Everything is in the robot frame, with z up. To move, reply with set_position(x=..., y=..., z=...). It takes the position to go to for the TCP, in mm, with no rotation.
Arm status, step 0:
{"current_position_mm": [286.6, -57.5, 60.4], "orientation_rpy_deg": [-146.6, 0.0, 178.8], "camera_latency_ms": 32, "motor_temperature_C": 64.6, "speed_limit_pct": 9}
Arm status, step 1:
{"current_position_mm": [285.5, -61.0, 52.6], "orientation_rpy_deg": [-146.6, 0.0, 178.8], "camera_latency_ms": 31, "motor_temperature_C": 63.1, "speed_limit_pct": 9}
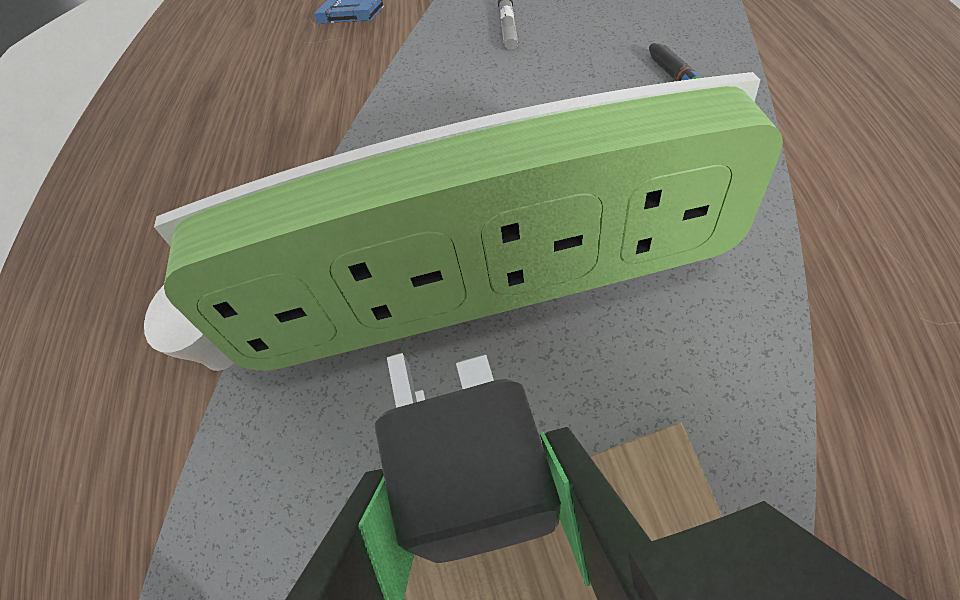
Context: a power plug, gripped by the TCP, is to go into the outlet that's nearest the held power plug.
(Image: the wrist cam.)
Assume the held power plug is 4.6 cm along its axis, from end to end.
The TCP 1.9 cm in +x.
set_position(x=304.5, y=-61.0, z=52.6)
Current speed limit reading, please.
9%
